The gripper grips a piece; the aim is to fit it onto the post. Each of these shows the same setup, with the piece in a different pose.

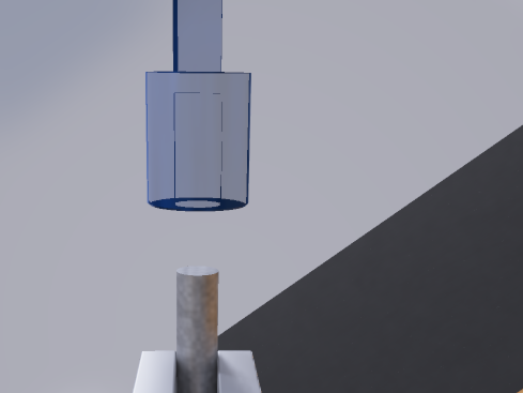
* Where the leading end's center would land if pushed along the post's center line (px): (197, 270)

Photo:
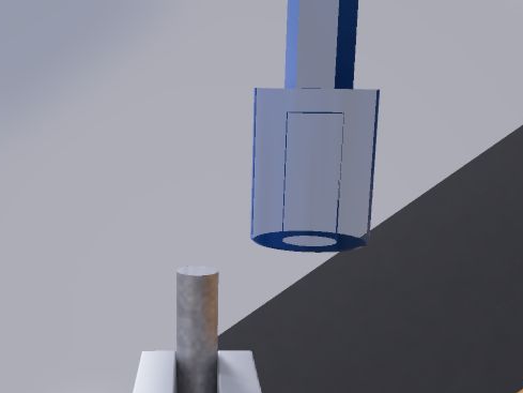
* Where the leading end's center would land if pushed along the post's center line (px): (306, 302)

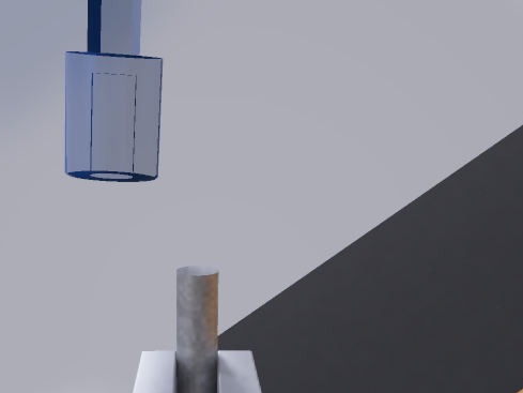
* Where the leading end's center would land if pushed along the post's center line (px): (113, 253)

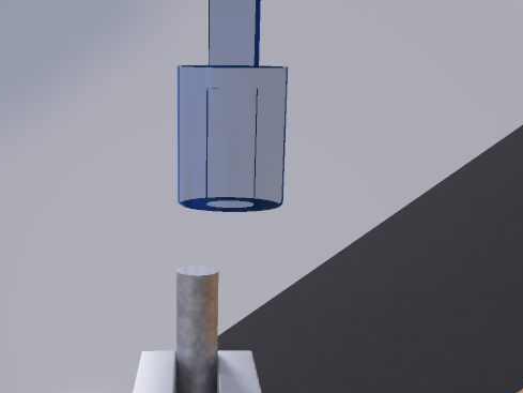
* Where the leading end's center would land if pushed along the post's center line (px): (228, 278)
